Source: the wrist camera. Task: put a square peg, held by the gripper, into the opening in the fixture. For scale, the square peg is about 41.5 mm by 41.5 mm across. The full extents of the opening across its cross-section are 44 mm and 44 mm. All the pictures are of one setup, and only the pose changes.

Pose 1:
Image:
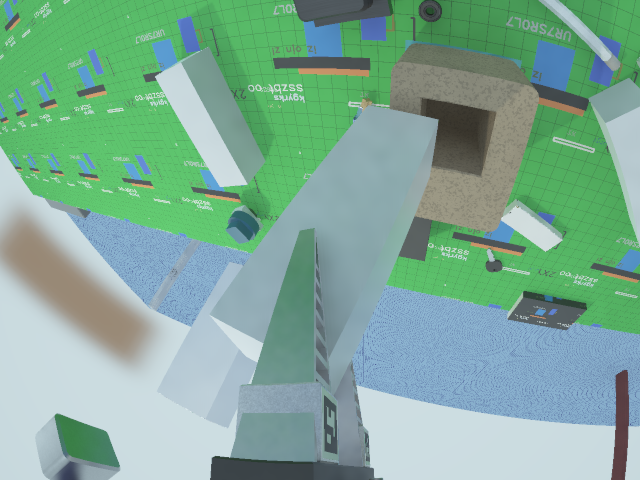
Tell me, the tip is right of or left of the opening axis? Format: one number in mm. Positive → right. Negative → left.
-31.1
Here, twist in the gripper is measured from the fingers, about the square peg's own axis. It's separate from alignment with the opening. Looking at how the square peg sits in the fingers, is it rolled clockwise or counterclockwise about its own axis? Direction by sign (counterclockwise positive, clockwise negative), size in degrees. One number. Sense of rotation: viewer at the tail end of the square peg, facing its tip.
-9
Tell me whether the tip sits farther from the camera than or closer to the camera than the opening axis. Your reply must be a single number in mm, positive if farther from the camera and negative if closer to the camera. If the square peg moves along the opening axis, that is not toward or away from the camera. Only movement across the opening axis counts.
7.0
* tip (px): (400, 141)
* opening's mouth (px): (453, 138)
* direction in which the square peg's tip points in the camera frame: [0.44, -0.73, 0.53]

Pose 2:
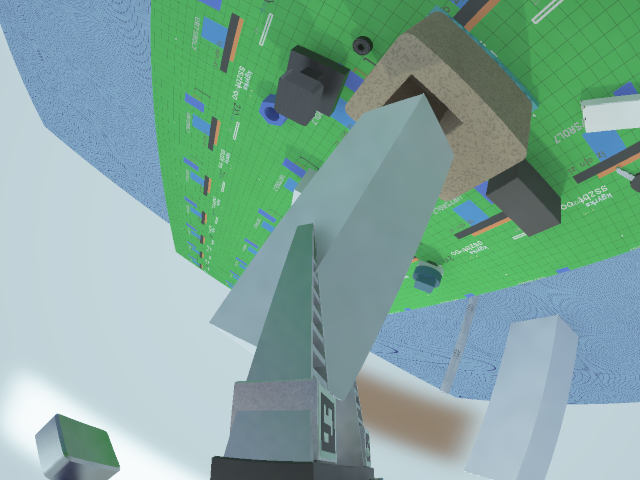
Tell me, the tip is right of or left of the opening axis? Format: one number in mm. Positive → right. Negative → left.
1.7
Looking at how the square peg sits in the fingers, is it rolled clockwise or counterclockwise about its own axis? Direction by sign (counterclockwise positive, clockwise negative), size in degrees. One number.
22
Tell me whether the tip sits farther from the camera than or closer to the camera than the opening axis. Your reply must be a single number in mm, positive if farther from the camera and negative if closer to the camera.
-9.3
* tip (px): (409, 133)
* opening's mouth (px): (416, 117)
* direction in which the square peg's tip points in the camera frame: [0.47, -0.76, 0.45]

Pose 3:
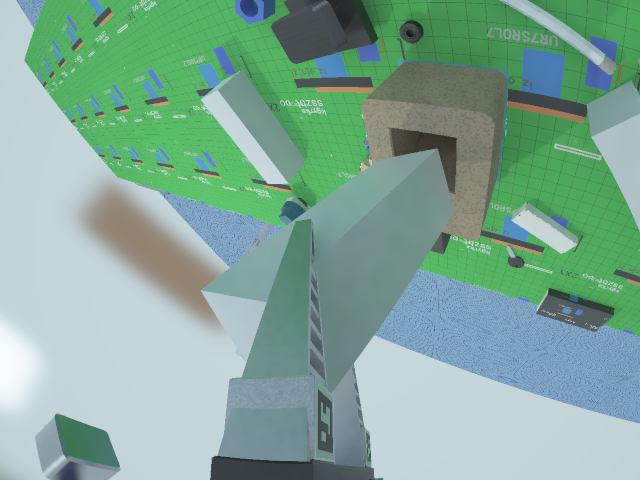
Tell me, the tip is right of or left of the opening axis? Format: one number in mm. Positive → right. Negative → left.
3.2
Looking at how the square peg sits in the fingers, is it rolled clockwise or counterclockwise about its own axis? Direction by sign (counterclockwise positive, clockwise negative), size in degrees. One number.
21
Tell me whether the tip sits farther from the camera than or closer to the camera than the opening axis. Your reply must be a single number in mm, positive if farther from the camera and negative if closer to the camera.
4.8
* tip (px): (416, 184)
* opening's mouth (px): (423, 161)
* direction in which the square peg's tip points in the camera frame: [0.56, -0.50, 0.66]
